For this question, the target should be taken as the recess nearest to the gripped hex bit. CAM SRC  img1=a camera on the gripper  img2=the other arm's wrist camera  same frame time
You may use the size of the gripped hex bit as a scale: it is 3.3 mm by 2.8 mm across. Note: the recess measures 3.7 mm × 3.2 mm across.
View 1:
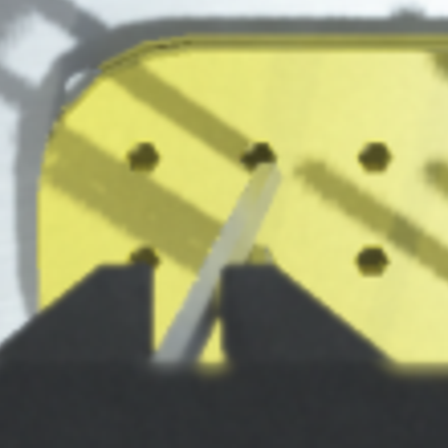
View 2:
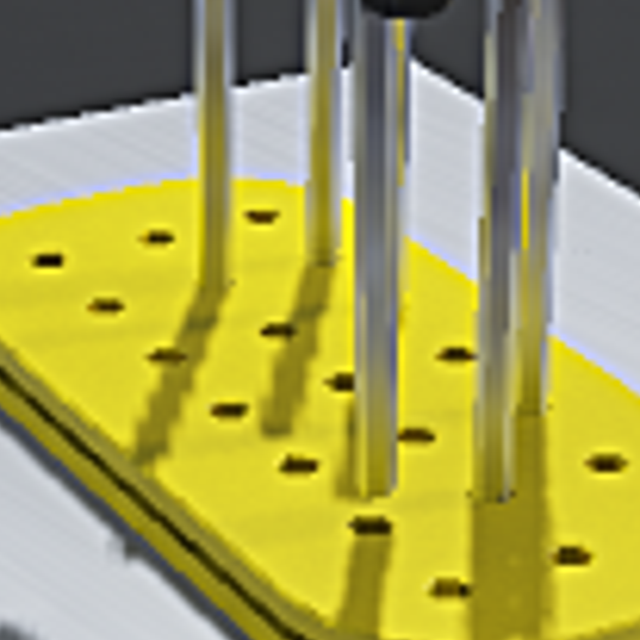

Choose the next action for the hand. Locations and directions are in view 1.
Tilt the gripped hex bit's rear end 8° right and 8° to the far side, pivoting on its tip. Shift the gripped hex bit 0.6 mm left and 1.2 mm to the near side. Then guide it straight in.

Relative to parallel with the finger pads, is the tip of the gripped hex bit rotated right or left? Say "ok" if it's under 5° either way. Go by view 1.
Right
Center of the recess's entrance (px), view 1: (258, 157)
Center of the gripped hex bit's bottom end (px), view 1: (267, 176)
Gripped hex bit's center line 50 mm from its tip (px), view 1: (197, 317)
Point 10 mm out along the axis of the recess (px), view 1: (263, 190)
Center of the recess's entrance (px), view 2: (370, 525)
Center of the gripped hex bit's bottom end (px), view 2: (377, 488)
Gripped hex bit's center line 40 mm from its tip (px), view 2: (373, 61)
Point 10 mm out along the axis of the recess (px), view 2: (372, 413)
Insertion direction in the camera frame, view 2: [-0.02, 0.91, 0.42]
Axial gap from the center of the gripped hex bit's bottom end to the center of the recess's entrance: 2.6 mm
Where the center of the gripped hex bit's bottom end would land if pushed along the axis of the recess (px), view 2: (376, 517)
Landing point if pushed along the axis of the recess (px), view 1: (266, 167)
